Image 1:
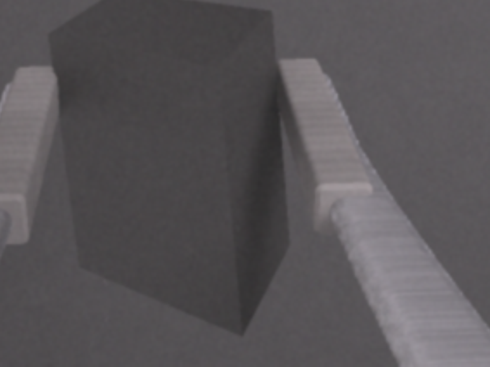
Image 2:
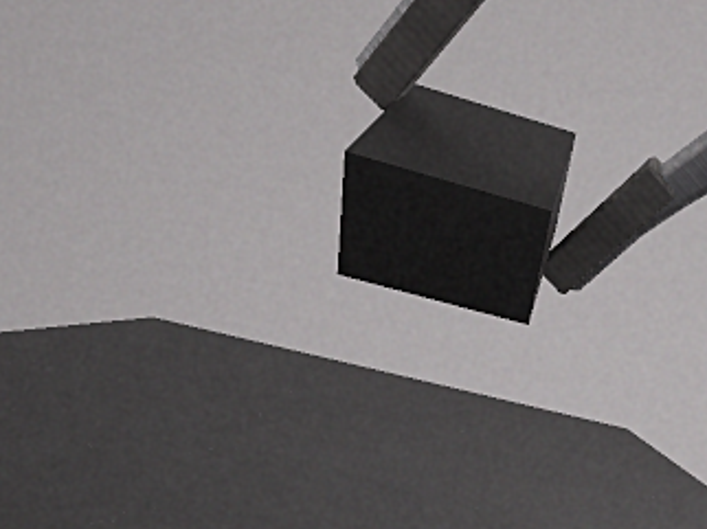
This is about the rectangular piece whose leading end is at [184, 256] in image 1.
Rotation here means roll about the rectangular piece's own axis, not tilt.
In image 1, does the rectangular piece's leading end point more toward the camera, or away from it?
away
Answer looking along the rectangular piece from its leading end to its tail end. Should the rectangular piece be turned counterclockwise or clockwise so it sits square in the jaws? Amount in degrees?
clockwise, 32°
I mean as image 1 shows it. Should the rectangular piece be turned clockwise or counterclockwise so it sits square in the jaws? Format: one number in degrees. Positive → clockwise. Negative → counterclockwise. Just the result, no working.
-32
